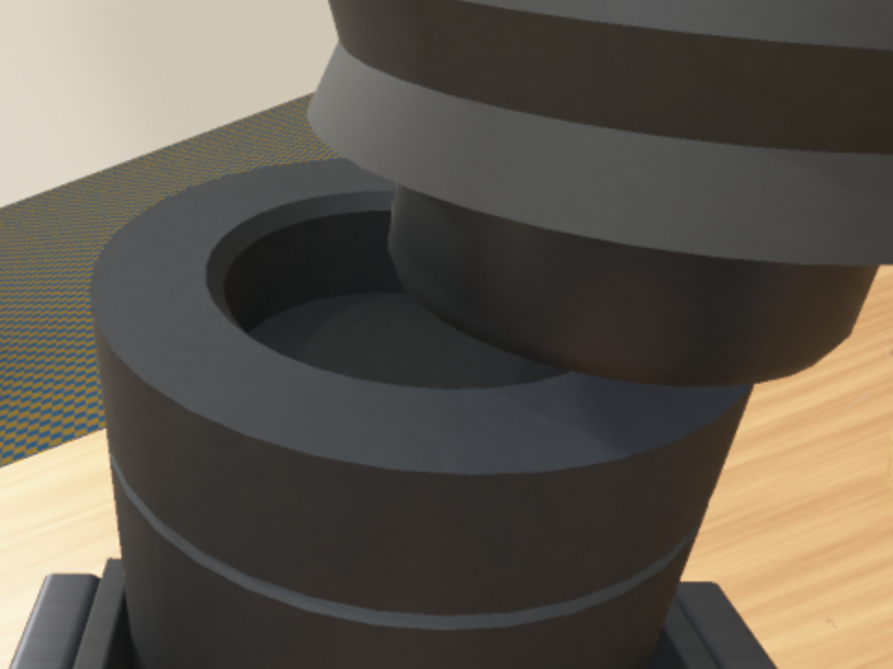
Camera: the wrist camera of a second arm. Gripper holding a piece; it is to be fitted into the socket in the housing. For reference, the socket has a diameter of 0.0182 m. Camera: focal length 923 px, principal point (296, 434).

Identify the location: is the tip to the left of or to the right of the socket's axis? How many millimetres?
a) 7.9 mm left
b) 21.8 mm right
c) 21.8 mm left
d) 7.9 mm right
d
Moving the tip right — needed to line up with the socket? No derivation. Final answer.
no
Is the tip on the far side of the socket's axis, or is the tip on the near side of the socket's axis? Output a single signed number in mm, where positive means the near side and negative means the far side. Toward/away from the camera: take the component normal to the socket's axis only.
+3.8
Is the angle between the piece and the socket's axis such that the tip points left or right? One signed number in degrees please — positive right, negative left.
-1
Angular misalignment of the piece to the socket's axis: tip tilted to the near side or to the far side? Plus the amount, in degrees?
4° to the near side
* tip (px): (605, 283)
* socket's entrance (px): (418, 271)
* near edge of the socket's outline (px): (383, 371)
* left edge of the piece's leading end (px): (399, 253)
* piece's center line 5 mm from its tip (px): (637, 159)
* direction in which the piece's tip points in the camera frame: [-0.06, 0.84, 0.53]
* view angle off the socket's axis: 64°
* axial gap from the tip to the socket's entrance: 2.4 mm
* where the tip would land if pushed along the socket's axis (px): (592, 336)
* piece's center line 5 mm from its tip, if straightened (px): (635, 161)
